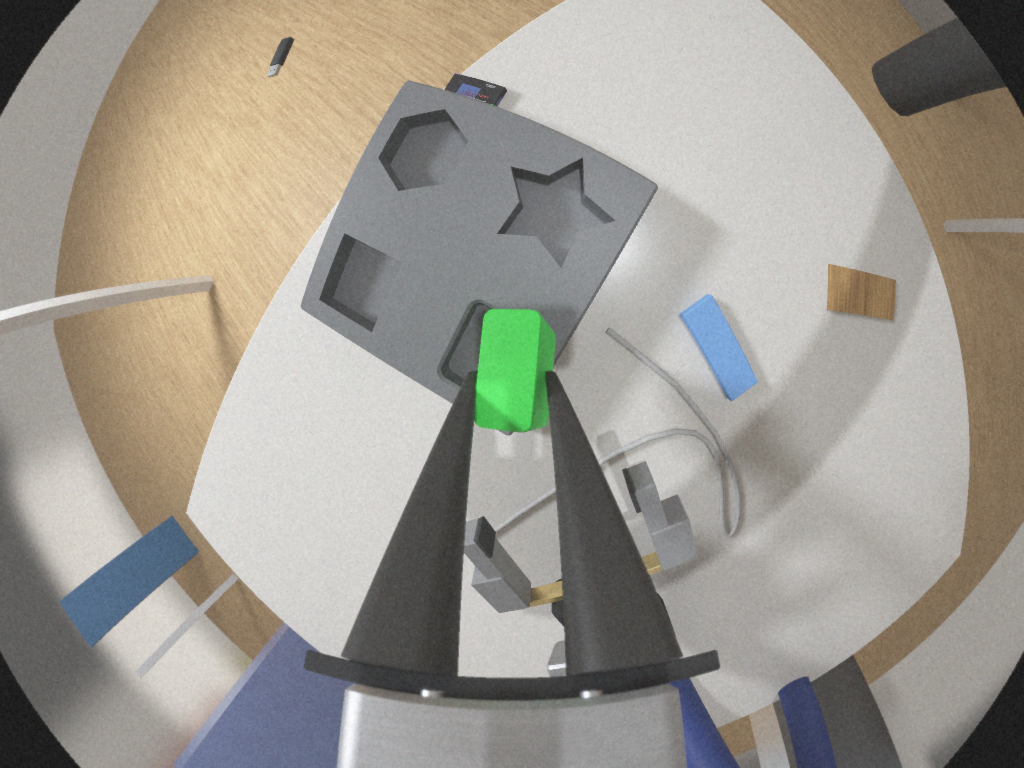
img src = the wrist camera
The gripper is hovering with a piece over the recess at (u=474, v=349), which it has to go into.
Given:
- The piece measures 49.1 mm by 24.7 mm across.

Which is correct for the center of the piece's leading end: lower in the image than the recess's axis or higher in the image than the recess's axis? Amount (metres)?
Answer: Lower, 0.008 m
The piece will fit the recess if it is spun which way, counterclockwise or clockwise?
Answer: clockwise
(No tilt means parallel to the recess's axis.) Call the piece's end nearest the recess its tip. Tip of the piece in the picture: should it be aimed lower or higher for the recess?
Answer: higher
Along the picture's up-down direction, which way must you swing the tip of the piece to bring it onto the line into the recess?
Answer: Upward
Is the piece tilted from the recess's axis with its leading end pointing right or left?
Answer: Right
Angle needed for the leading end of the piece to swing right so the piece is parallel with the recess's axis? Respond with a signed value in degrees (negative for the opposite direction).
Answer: -7
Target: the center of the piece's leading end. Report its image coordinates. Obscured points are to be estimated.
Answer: [527, 376]
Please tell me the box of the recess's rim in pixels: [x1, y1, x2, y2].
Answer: [437, 299, 516, 396]
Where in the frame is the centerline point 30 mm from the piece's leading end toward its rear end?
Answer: [511, 370]
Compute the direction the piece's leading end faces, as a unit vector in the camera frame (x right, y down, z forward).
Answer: [0.27, 0.07, 0.96]
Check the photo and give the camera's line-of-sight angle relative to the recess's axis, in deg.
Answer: 18 deg
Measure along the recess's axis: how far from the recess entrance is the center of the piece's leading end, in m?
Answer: 0.029 m
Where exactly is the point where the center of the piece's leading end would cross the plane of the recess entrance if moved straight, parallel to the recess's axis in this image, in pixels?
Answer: [533, 364]
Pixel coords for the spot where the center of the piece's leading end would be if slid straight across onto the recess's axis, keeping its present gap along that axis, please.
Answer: [460, 359]
